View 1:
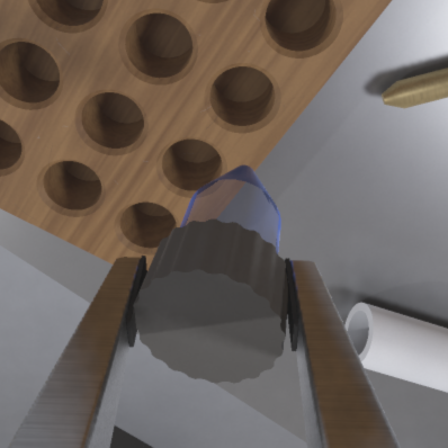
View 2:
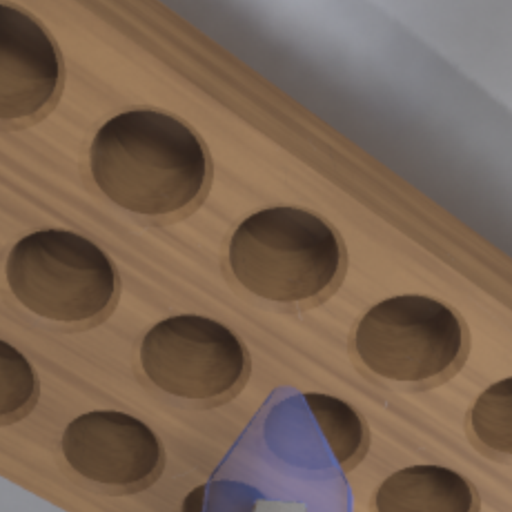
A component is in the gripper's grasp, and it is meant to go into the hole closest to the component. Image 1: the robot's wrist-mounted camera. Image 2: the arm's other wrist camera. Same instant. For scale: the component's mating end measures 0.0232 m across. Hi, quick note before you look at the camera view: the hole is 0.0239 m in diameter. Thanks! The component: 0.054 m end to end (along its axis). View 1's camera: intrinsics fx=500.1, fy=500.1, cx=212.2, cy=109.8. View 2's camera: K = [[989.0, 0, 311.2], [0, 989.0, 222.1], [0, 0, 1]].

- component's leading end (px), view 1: (244, 173)
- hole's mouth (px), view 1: (242, 99)
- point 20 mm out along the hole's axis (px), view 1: (243, 124)
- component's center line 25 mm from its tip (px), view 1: (230, 230)
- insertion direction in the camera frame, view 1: [0.04, -0.43, 0.90]
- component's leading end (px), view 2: (286, 397)
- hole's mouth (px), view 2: (283, 260)
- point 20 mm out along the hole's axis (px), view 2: (278, 313)
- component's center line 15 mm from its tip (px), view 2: (281, 466)
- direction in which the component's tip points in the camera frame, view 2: [0.04, -0.61, 0.79]
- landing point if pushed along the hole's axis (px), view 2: (296, 261)
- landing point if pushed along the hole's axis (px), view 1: (242, 106)
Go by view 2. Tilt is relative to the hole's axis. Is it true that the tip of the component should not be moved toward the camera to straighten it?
Yes
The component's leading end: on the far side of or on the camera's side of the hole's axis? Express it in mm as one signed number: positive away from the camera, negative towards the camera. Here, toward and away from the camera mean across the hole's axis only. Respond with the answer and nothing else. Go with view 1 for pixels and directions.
2.9
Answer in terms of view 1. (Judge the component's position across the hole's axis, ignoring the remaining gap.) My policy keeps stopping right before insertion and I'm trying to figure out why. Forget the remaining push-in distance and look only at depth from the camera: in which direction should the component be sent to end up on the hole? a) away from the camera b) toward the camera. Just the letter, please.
b
